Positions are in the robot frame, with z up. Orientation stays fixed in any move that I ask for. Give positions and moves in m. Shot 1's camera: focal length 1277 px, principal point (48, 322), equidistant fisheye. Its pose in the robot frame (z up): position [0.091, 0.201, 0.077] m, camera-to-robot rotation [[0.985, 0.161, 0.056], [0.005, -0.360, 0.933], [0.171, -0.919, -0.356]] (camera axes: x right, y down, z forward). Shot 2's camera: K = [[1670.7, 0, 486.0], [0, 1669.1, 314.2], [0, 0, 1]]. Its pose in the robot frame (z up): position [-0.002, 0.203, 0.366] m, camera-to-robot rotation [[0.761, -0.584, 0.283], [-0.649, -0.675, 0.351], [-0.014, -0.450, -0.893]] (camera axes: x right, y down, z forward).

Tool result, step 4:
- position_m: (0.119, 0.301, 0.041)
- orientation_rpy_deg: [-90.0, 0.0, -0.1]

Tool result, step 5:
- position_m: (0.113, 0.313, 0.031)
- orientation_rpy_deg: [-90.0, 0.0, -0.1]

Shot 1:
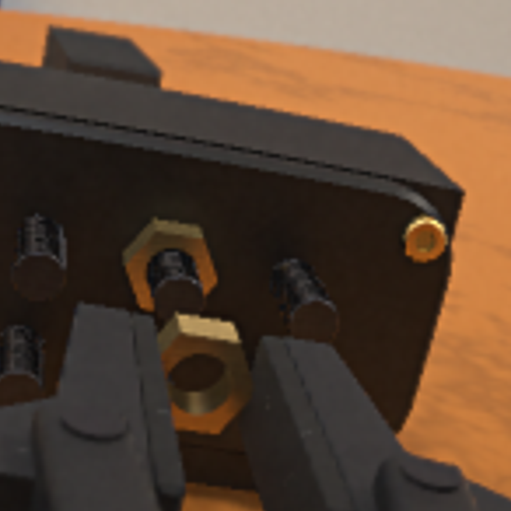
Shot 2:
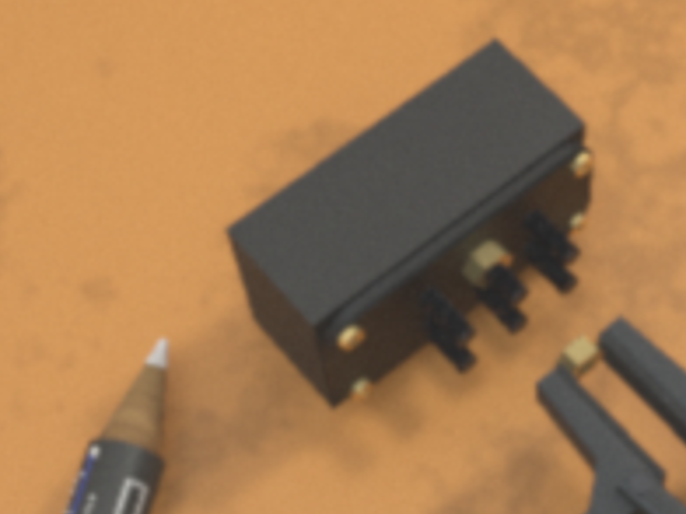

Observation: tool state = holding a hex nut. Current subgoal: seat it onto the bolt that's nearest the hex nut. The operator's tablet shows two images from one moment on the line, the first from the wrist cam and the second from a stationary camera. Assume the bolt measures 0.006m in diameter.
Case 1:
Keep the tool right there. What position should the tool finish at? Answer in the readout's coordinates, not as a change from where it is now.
(0.113, 0.313, 0.031)
